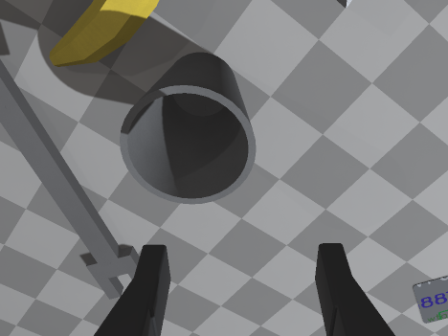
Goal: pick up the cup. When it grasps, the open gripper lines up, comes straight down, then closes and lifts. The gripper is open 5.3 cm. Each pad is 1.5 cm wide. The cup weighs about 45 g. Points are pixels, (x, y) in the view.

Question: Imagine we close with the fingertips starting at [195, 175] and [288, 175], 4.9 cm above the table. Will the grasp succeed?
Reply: No.
